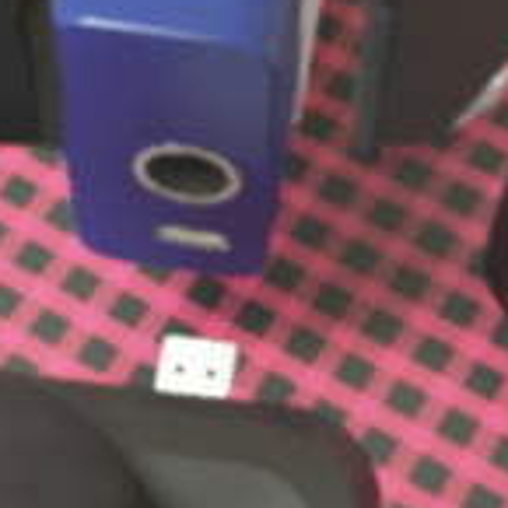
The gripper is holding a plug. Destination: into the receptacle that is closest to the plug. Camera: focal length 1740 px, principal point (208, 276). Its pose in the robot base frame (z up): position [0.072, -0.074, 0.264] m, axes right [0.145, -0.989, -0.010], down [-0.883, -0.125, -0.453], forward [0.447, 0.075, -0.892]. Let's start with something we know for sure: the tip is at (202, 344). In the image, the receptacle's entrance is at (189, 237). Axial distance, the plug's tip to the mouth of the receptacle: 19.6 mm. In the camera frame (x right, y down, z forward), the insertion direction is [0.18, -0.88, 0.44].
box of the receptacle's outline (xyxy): [153, 224, 225, 249]
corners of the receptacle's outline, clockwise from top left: (153, 224), (225, 235), (225, 249), (154, 238)
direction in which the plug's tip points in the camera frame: [0.17, -0.91, 0.37]
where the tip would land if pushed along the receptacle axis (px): (223, 242)
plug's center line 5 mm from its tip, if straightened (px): (197, 371)
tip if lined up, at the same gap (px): (168, 339)
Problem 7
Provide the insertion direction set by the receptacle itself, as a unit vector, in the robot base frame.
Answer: [1.00, -0.03, 0.00]
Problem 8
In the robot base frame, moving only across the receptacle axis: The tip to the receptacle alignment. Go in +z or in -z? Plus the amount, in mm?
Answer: 0.1 mm +z
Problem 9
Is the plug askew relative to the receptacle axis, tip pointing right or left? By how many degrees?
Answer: 0 degrees
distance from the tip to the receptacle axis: 5.8 mm
